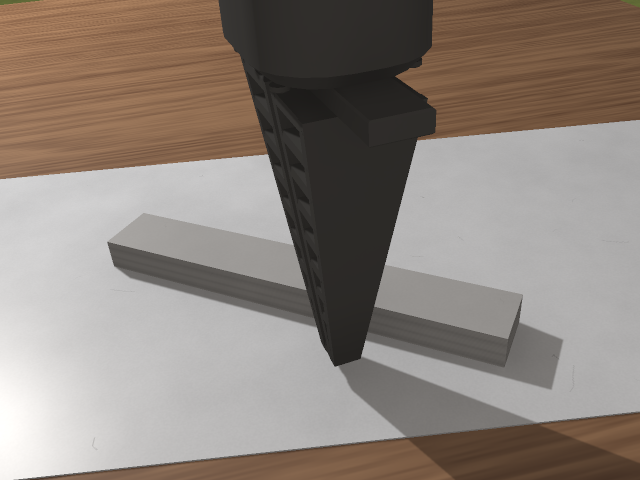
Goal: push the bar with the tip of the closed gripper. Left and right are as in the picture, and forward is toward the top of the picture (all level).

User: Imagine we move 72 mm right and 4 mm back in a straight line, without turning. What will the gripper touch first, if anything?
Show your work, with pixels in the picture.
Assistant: Path of the gripper's tip: (340, 350) to (554, 349)
Height above the table: 6 mm to 6 mm
After 25 mm, a finger hits the bar at (418, 317).
Answer: The bar
